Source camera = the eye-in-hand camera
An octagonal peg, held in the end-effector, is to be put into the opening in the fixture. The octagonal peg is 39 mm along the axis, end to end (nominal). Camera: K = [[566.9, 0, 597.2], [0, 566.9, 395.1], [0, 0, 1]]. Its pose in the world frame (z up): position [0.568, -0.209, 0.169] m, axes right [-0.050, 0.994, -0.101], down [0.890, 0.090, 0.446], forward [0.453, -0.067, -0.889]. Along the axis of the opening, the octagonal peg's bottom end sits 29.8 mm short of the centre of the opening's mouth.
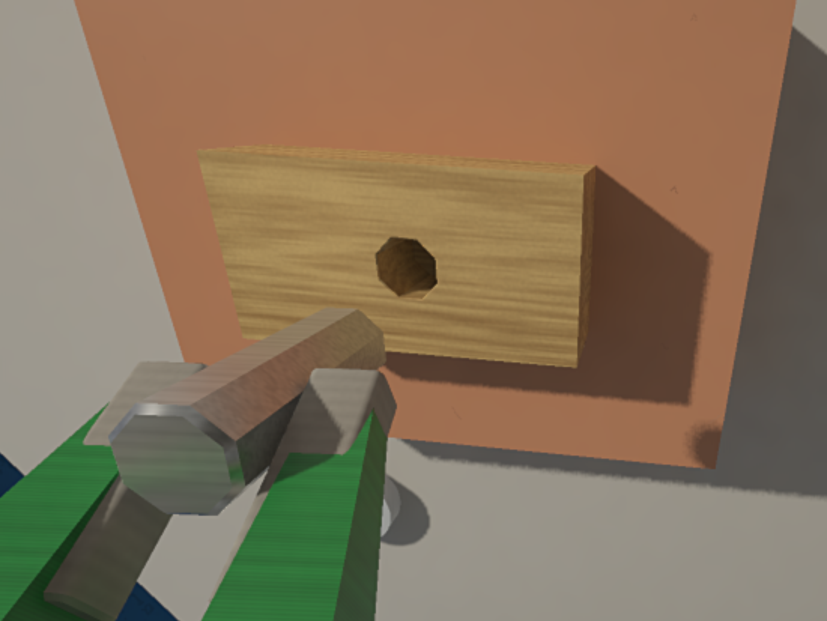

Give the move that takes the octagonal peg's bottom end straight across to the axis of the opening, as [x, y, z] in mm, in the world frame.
[-3.9, -2.7, 0.0]
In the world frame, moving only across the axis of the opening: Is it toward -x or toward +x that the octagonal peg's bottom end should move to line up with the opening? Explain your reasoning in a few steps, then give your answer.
Move to the right ≈ -2.5 mm, along [-0.05, 1.00, 0.00]
Move toward the bottom of the picture ≈ -4.1 mm, along [1.00, 0.05, 0.00]
x: -2.5 × -0.05 + -4.1 × 1.0 = -4.0 mm
So: -x
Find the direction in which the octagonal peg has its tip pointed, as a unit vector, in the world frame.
[0.09, -0.09, -0.99]
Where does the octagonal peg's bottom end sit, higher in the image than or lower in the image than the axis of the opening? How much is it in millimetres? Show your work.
Tip at (349, 343), opening at (406, 269)
Gap along the axis ≈ 29.8 mm
Pushed straight in, it lands at (421, 289)
Its miss has a component of 20.3 px toward the bottom of the picture
Scale that way ≈ 4.99 px/mm
Offset = 20.3 / 4.99 = 4.1 mm
So: 4.1 mm lower
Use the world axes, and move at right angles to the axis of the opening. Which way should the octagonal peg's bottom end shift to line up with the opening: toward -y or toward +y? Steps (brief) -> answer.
Move to the right ≈ -2.5 mm, along [-0.05, 1.00, 0.00]
Move toward the bottom of the picture ≈ -4.1 mm, along [1.00, 0.05, 0.00]
y: -2.5 × 1.0 + -4.1 × 0.05 = -2.7 mm
So: -y
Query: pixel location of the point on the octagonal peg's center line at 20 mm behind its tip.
(280, 391)
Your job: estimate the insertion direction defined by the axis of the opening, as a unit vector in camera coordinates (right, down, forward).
[0.10, -0.45, 0.89]
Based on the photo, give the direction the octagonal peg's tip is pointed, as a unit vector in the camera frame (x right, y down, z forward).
[0.01, -0.37, 0.93]
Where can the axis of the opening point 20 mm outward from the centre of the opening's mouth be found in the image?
(358, 299)
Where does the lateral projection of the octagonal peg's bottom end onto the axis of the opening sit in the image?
(328, 318)
